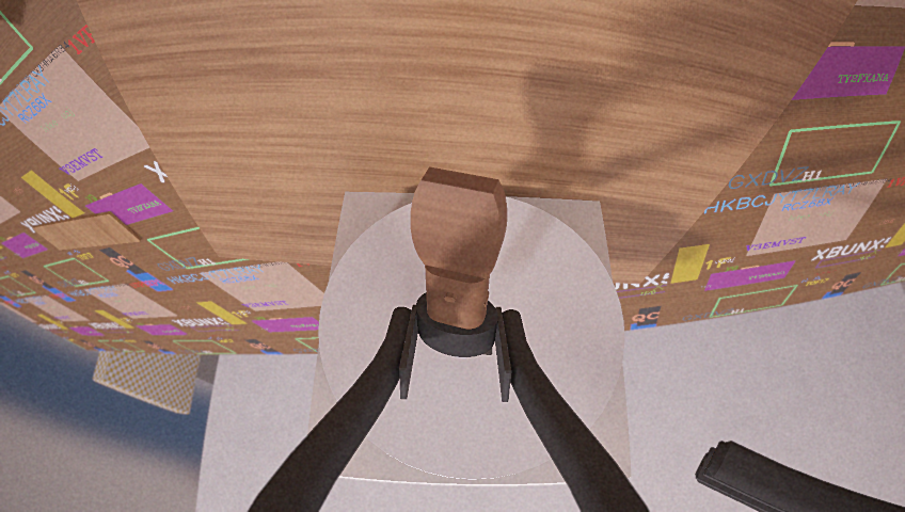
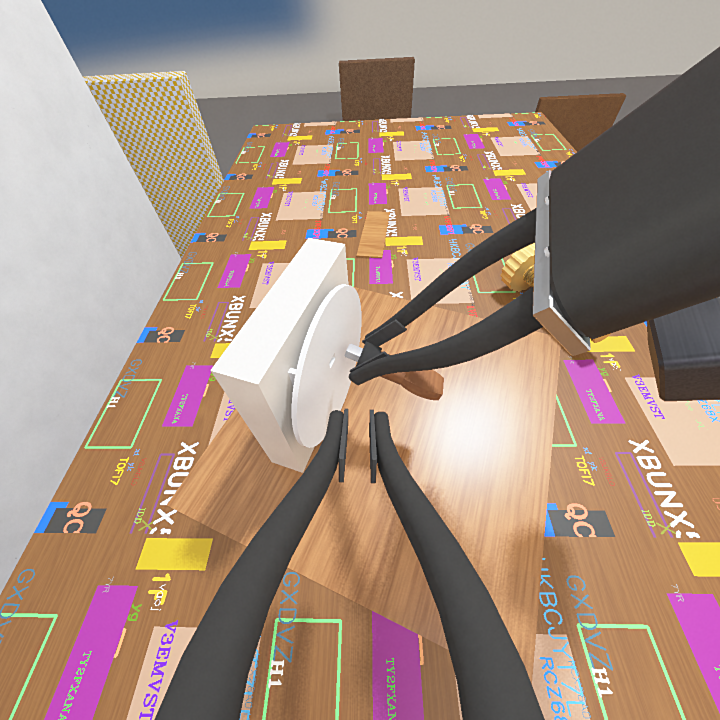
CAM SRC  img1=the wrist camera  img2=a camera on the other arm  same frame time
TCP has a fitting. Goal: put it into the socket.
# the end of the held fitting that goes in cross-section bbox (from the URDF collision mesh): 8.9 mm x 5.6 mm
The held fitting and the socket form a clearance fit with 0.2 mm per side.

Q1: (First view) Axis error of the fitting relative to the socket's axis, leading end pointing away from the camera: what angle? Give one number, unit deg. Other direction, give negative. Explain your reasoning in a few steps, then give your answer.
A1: Leading end at (455, 350)
50 mm back along its center line: (458, 235)
If it were straight, that would be at (460, 283)
The difference has a component of 50.8 px away from the camera
At about 3.73 px/mm, that's 50.8 / 3.73 = 13.6 mm
Its rear end leans asin(13.6 / 50) = 16° that way, so its leading end points towards the camera
Answer: -16
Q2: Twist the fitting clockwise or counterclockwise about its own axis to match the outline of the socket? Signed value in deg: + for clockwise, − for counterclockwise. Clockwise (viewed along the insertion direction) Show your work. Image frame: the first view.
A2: Across its leading end, its midline runs from (444, 347) to (467, 353)
Matched to the socket, that would run from (443, 350) to (467, 350)
So it's rolled about 16° clockwise
Answer: -16
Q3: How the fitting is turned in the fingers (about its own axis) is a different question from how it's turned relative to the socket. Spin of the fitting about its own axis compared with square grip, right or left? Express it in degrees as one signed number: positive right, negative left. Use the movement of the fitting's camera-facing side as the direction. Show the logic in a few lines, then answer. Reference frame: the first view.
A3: Across its leading end, its midline runs from (444, 347) to (467, 353)
Square in the fingers, that would run from (443, 350) to (467, 350)
So it's rolled about 16° left
Answer: -16
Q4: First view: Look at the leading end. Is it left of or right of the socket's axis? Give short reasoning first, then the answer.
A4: Leading end at (455, 350), socket at (479, 346)
Gap along the axis ≈ 7.4 mm
Pushed straight in, it lands at (455, 357)
Its miss has a component of 22.2 px left
Scale that way ≈ 2.95 px/mm
Offset = 22.2 / 2.95 = 7.5 mm
Answer: Left
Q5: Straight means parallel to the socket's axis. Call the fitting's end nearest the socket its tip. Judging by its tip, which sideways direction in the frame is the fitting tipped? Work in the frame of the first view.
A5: Right
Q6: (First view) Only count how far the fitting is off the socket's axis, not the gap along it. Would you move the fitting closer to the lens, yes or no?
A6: No
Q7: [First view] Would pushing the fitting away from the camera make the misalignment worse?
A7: No
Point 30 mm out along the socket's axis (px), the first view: (486, 313)
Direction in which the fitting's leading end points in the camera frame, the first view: [-0.01, 0.73, 0.68]
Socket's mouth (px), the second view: (332, 360)
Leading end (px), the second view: (346, 349)
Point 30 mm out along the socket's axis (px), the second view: (376, 371)
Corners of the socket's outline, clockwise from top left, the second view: (334, 352), (335, 357), (330, 368), (329, 362)
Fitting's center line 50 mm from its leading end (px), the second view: (417, 379)
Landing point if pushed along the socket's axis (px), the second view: (336, 347)
